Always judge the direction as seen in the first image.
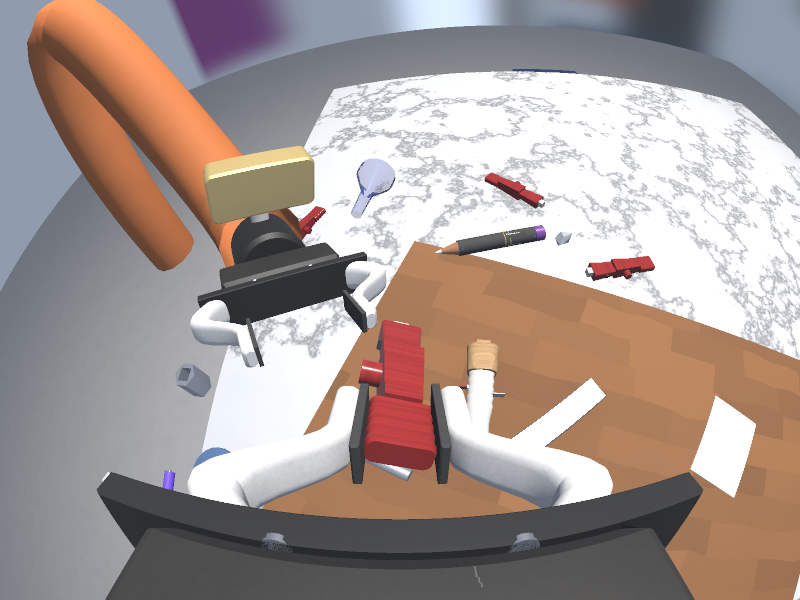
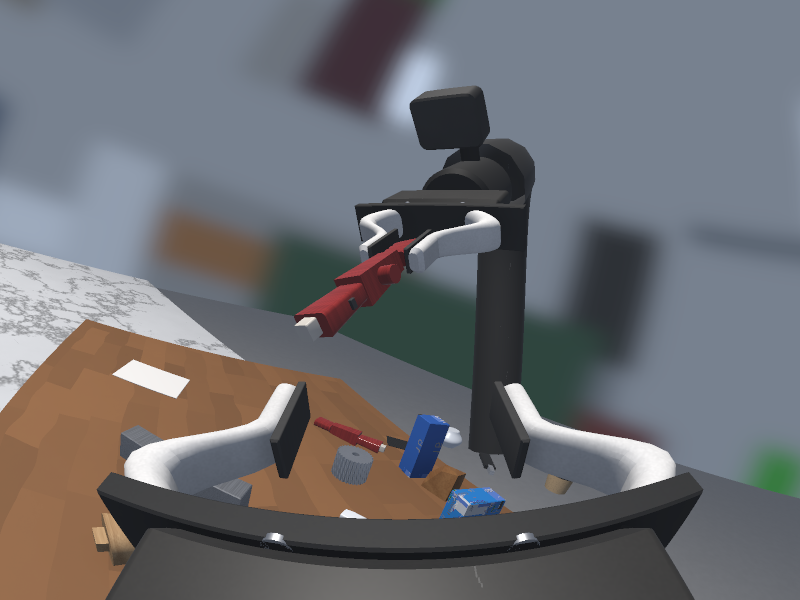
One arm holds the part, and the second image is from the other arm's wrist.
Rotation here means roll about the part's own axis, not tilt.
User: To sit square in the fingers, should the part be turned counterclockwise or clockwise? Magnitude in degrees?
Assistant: counterclockwise, 13°
